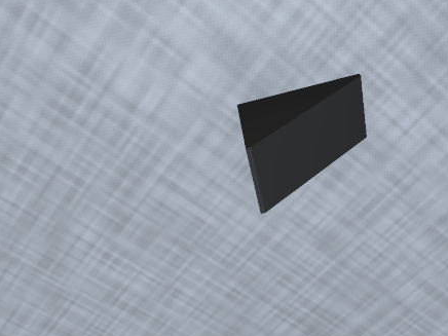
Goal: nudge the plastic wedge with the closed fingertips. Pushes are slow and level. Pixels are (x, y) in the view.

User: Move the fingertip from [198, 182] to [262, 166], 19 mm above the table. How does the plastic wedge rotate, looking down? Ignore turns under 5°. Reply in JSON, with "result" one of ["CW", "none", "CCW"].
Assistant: {"result": "CCW"}
